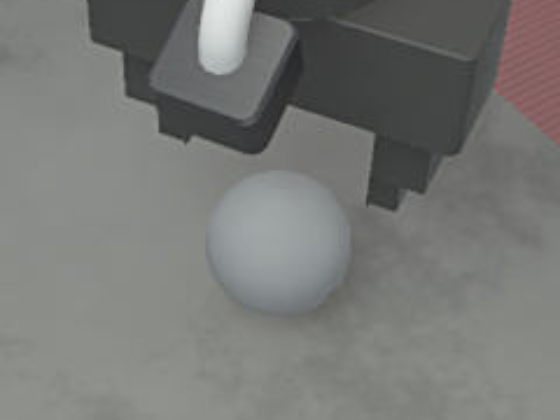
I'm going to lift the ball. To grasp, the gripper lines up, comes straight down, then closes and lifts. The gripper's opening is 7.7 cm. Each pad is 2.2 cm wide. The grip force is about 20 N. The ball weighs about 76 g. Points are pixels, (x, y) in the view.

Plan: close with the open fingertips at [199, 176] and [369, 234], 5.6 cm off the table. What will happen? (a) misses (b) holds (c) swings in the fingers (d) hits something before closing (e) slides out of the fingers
e
